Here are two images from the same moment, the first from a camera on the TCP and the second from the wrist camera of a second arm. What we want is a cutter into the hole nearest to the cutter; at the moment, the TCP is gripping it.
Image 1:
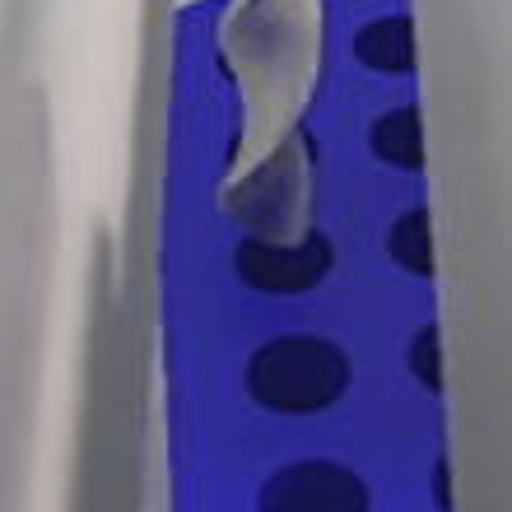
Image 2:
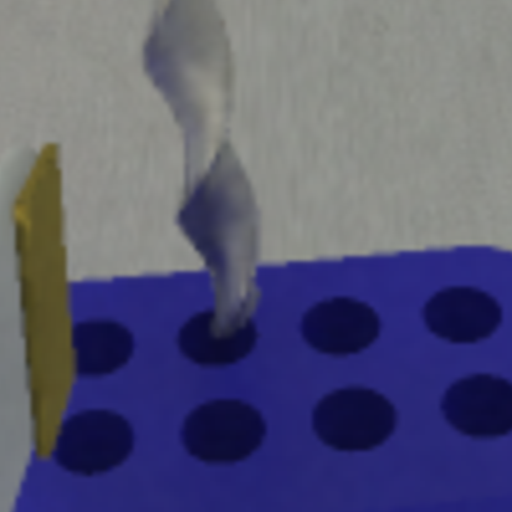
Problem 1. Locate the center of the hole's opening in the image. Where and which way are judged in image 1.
(283, 257)
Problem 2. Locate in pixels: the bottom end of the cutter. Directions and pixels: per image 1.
(263, 224)
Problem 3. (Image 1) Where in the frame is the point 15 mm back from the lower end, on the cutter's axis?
(267, 111)
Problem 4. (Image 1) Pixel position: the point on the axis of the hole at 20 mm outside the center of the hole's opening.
(269, 98)
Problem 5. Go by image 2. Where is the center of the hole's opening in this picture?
(217, 337)
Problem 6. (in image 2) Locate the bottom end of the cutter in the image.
(236, 311)
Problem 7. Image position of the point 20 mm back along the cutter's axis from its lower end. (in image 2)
(210, 179)
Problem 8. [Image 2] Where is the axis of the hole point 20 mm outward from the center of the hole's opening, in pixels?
(200, 195)
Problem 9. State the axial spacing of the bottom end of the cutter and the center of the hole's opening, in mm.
2
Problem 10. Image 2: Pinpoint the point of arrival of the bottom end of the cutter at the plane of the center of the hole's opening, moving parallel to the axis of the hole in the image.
(237, 325)
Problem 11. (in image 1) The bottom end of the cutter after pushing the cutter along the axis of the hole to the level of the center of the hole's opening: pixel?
(264, 240)
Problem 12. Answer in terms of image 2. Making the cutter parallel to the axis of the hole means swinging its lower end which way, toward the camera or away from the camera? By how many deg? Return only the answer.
5° toward
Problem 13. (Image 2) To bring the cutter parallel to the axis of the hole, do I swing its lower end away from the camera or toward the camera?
Toward
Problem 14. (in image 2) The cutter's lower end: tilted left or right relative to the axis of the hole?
Right
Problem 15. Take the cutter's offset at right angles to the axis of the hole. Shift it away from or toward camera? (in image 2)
Toward
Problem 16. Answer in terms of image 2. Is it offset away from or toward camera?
Away
